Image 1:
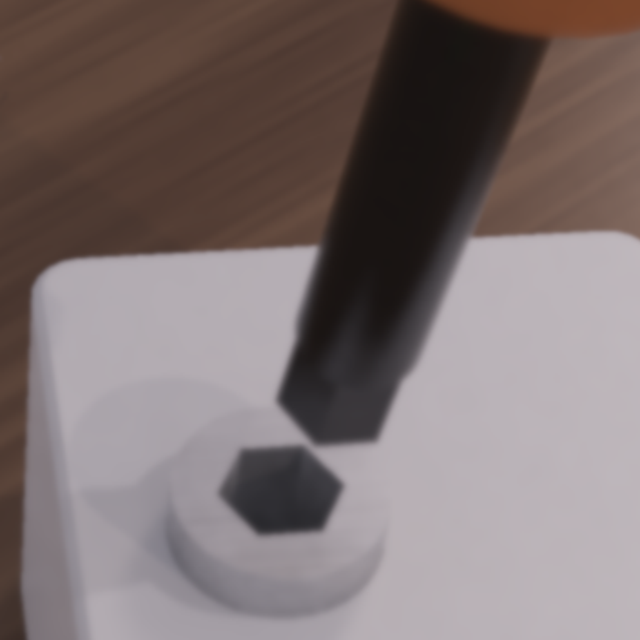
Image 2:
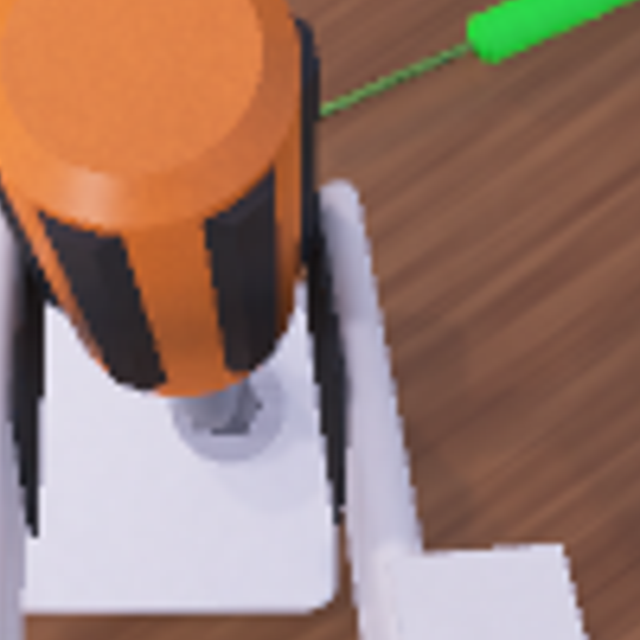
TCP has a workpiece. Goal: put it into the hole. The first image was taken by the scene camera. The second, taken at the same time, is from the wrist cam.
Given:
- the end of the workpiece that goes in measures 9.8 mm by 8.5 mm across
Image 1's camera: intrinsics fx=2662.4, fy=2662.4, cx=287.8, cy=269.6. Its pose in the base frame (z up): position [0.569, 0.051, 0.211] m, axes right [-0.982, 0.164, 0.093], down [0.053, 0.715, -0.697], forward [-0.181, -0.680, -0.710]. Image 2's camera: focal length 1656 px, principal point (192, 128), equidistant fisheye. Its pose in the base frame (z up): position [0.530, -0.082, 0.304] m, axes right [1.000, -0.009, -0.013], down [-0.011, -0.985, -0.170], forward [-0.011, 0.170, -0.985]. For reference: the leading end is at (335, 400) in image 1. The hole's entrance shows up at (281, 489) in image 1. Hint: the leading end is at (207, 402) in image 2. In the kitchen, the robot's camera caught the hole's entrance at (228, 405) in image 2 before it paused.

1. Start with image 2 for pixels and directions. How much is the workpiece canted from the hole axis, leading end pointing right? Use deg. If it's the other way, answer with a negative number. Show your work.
Leading end at (207, 402)
50 mm back along its center line: (187, 313)
If it were straight, that would be at (206, 401)
The difference has a component of 18.4 px left
At about 8.45 px/mm, that's 18.4 / 8.45 = 2.2 mm
Its rear end leans asin(2.2 / 50) = 3° that way, so its leading end points right
Answer: 3
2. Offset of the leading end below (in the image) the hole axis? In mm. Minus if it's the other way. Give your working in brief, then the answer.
Leading end at (207, 402), hole at (228, 405)
Gap along the axis ≈ 10.9 mm
Pushed straight in, it lands at (208, 403)
Its miss has a component of 2.7 px up in the image
Scale that way ≈ 6.45 px/mm
Offset = 2.7 / 6.45 = 0.4 mm
Answer: -0.4
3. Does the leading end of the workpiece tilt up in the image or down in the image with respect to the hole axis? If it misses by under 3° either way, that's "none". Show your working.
Leading end at (207, 402)
50 mm back along its center line: (187, 313)
If it were straight, that would be at (206, 401)
The difference has a component of 87.5 px up in the image
At about 8.42 px/mm, that's 87.5 / 8.42 = 10.4 mm
Its rear end leans asin(10.4 / 50) = 12° that way, so its leading end points down in the image
Answer: Down
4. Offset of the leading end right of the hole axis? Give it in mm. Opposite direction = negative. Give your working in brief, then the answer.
Leading end at (207, 402), hole at (228, 405)
Gap along the axis ≈ 10.9 mm
Pushed straight in, it lands at (208, 403)
Its miss has a component of 20.2 px left
Scale that way ≈ 6.48 px/mm
Offset = 20.2 / 6.48 = 3.1 mm
Answer: -3.1
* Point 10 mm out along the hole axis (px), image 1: (293, 406)
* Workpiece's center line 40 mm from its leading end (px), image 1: (447, 94)
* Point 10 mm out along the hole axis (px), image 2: (228, 405)
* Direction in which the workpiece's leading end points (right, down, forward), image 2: [0.06, 0.37, 0.93]
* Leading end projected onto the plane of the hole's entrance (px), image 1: (320, 491)
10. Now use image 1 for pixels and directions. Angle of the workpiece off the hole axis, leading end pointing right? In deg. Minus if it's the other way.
-6
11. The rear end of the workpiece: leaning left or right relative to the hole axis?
Right
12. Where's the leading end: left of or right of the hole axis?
Right
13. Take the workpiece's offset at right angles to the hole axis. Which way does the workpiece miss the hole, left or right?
right
